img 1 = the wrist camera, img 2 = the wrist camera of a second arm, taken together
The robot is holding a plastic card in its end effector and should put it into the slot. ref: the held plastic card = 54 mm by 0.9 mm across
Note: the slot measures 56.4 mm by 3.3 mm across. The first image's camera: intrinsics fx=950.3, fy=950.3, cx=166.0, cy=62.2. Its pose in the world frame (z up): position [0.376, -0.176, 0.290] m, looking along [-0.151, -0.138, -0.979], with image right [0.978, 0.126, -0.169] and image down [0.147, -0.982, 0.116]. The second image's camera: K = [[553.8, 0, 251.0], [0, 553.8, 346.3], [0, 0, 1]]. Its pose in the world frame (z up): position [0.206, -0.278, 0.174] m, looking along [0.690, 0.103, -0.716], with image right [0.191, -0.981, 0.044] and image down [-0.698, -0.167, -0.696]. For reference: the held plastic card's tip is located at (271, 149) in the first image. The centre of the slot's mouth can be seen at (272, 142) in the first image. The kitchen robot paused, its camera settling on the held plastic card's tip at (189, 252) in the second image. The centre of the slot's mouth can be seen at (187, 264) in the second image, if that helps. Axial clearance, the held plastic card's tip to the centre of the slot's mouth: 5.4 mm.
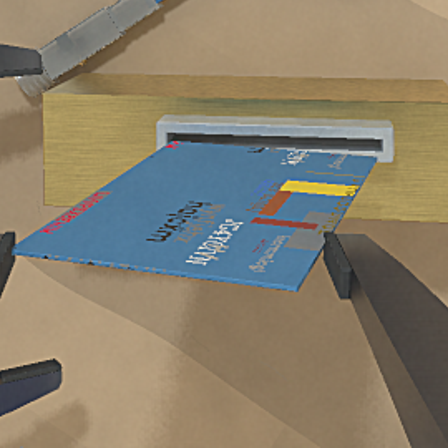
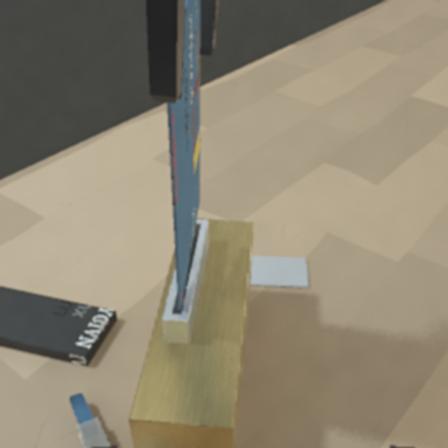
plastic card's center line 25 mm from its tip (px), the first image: (243, 175)
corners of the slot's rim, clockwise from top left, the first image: (166, 133), (382, 139), (382, 151), (166, 145)
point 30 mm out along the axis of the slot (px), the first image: (264, 167)
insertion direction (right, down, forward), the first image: [0.17, -0.12, 0.98]
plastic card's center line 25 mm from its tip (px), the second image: (188, 201)
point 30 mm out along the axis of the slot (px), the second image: (184, 193)
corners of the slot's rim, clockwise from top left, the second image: (193, 222), (201, 223), (181, 314), (171, 313)
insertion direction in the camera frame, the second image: [-0.04, 0.70, 0.72]
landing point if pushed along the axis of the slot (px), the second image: (190, 264)
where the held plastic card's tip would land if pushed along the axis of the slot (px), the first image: (272, 145)

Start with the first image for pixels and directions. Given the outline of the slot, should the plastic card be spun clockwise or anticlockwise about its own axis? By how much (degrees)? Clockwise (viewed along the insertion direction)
0 deg

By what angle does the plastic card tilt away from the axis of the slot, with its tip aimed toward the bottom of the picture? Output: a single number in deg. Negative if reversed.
-3

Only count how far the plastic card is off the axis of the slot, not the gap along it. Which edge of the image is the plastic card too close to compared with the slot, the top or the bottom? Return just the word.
bottom

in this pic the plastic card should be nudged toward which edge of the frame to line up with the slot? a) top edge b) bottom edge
a

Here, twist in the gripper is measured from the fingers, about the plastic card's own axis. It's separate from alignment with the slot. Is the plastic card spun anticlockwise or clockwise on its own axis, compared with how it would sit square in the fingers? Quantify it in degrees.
1 deg anticlockwise

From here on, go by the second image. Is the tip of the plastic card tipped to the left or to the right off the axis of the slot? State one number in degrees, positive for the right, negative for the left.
-1

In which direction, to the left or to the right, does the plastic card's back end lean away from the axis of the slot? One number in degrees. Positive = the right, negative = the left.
1

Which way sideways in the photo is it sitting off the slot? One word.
right

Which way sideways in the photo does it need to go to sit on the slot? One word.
left
